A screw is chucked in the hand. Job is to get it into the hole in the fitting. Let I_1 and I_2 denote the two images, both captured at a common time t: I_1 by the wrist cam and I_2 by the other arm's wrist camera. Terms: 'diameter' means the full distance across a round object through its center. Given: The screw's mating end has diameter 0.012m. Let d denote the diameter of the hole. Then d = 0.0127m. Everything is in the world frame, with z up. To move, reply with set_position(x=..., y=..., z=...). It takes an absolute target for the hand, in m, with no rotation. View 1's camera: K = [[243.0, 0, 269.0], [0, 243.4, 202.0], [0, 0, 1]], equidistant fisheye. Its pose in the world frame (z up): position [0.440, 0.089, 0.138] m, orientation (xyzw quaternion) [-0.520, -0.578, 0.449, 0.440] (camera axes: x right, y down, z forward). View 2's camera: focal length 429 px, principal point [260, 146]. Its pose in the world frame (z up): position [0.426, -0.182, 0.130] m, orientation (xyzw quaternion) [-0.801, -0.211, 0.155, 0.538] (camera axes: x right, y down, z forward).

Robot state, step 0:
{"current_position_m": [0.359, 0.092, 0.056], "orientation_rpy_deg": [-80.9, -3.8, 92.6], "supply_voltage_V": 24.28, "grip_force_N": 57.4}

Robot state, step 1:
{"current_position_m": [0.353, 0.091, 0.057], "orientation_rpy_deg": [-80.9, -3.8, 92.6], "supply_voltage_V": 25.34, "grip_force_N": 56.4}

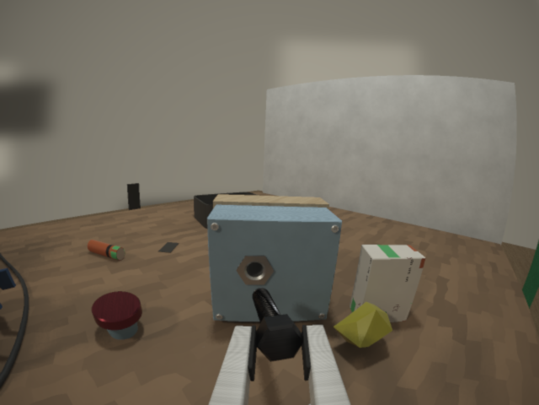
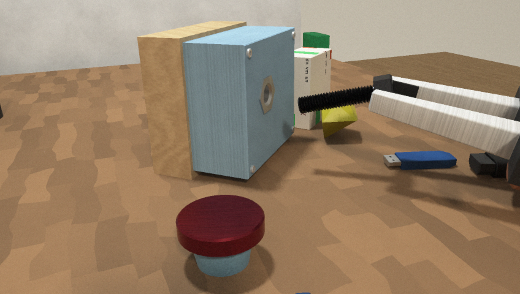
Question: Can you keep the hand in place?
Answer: set_position(x=0.353, y=0.091, z=0.057)

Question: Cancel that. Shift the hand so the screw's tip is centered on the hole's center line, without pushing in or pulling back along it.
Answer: set_position(x=0.354, y=0.087, z=0.064)

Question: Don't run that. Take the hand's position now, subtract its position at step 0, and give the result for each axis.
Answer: [-0.006, -0.001, 0.001]

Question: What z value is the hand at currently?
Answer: 0.057
